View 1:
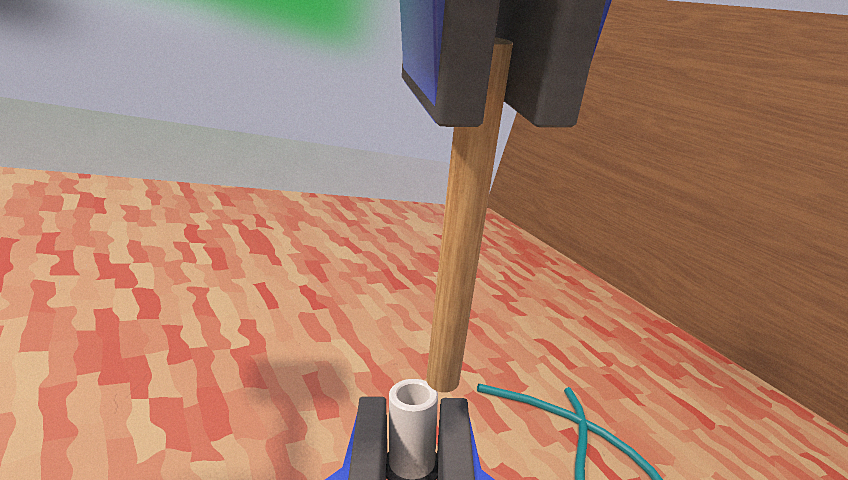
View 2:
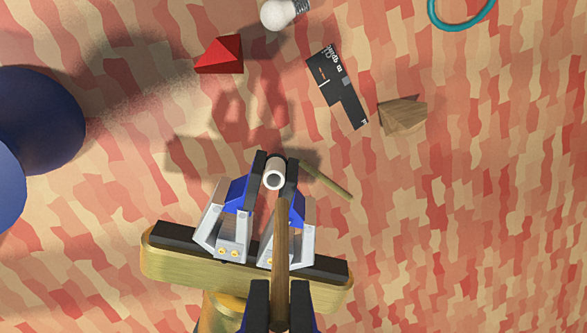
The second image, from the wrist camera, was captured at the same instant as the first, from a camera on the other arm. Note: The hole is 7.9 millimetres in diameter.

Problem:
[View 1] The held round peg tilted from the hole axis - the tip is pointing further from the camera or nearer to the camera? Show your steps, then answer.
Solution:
If it were straight, the held round peg would be seen about 53° from end-on
It's seen about 44° from end-on
Its tail end leans 53 - 44 = 9° nearer to the camera, so its tip points further from the camera
=> further
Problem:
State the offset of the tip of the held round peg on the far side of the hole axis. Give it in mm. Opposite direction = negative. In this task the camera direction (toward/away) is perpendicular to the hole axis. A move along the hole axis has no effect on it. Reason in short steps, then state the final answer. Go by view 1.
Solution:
View 1: tip at (442, 379), hole at (413, 393)
View 2: tip at (281, 202), hole at (274, 180)
Let g be the gap along the axis, d the offset away from view 1's camera, and s the offset to the right in view 1
s ≈ 6.6 mm
In view 1 it looks 2.9 mm out along the axis: 0.78 g + 0.62 d - 0.02 s = 2.9
In view 2 it looks 11.1 mm out along the axis: 0.41 g - 0.9 d + 0.15 s = 11.1
Solving: g = 9.4 mm, d = -6.9 mm
=> -6.9
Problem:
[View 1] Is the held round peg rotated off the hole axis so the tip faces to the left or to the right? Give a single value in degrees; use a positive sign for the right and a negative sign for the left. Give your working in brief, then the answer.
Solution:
Tip at (442, 379)
50 mm back along its center line: (471, 166)
If it were straight, that would be at (453, 152)
The difference has a component of 16.0 px to the right
At about 5.72 px/mm, that's 16.0 / 5.72 = 2.8 mm
Its tail end leans asin(2.8 / 50) = 3° that way, so its tip points to the left
=> -3
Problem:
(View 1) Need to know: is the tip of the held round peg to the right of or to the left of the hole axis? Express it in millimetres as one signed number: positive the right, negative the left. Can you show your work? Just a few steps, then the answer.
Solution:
Tip at (442, 379), hole at (413, 393)
Gap along the axis ≈ 9.5 mm
Pushed straight in, it lands at (441, 414)
Its miss has a component of 28.2 px to the right
Scale that way ≈ 4.3 px/mm
Offset = 28.2 / 4.3 = 6.6 mm
=> 6.6
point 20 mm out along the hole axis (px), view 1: (415, 320)
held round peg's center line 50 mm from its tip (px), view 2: (280, 280)
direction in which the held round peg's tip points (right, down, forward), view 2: [-0.02, -0.52, 0.85]
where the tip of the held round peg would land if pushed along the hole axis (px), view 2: (282, 194)
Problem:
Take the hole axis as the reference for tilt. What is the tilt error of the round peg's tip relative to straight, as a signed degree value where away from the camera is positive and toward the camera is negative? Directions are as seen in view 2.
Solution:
-10°
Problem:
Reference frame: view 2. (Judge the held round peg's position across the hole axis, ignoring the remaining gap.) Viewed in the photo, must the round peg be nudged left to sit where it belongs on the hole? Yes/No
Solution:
Yes
